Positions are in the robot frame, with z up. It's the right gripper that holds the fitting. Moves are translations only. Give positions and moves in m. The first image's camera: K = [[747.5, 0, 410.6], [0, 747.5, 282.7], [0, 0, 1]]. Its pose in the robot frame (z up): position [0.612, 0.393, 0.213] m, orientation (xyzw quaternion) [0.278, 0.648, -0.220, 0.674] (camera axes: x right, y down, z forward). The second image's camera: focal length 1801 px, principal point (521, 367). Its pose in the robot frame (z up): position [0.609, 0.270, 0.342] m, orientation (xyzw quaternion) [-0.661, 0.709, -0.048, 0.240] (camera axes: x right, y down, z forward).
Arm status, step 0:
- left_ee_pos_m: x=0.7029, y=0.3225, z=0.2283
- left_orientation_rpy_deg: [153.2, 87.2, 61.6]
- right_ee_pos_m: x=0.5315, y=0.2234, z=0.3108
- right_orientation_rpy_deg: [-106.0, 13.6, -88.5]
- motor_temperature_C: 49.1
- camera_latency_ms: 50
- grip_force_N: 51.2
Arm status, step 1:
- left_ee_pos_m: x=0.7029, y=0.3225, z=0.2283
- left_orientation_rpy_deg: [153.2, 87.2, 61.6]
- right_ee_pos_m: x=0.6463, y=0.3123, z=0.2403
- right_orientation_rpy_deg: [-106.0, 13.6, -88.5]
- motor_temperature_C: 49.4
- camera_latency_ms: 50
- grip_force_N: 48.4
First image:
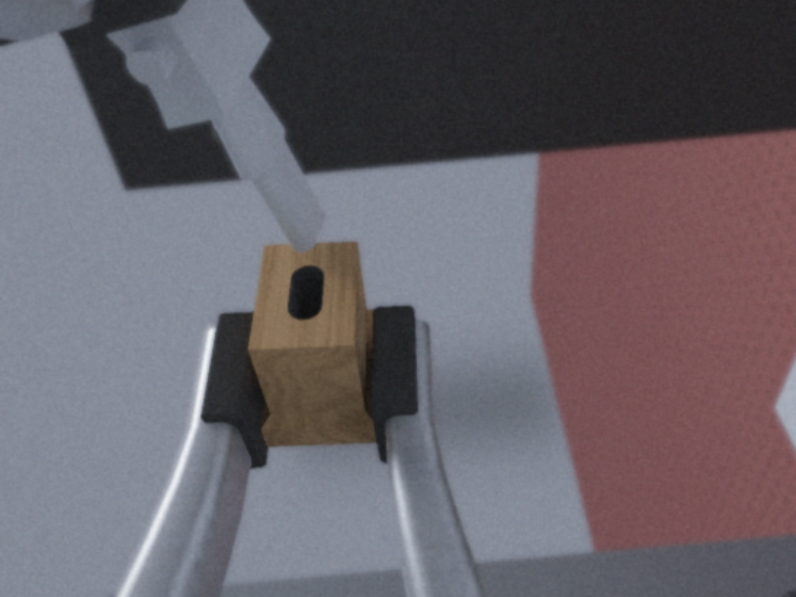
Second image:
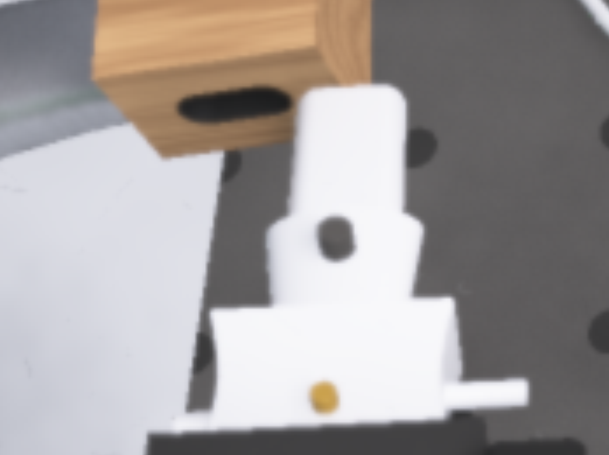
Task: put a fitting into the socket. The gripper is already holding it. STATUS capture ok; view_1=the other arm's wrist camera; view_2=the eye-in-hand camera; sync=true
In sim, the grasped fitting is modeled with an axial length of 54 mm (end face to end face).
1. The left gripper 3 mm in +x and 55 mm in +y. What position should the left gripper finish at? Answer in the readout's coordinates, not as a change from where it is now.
x=0.7059, y=0.3775, z=0.2283
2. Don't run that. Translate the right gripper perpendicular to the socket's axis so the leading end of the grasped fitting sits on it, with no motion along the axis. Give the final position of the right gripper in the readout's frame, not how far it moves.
x=0.6463, y=0.3223, z=0.2407
